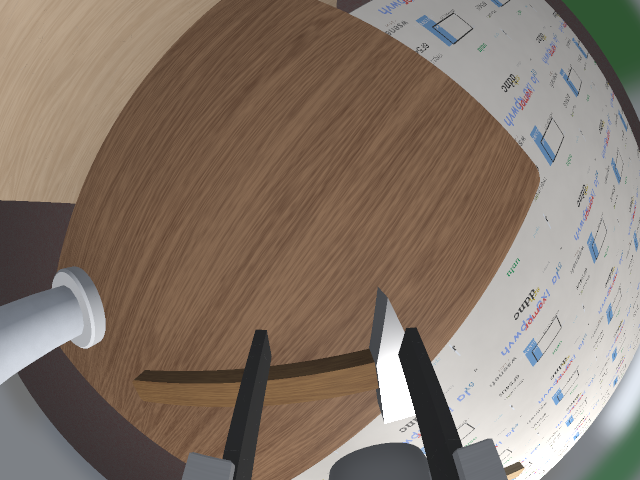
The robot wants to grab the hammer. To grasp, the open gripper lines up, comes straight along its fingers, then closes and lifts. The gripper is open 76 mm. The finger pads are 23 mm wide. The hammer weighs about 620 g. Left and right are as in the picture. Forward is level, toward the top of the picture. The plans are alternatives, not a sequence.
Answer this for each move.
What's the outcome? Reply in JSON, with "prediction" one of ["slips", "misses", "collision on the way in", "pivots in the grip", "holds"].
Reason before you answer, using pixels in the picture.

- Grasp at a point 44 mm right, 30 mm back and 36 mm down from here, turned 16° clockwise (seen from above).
Open fingertips: [343, 344] and [431, 360]
Their height above the table: 11 mm
Way in: clear.
The fingers overlap it by 22 mm from their tips.
Width at the pads: 56 mm
Once gripped, the pads press on it about 25° from head-on.
Weight: about 620 g
Center of mass: [374, 373]
That's more twist than the pads can resist.
Answer: {"prediction": "pivots in the grip"}

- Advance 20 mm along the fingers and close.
Open fingertips: [274, 319] and [393, 318]
Their height above the table: 29 mm
Way in: a finger hits the hammer at [398, 331].
Answer: {"prediction": "collision on the way in"}
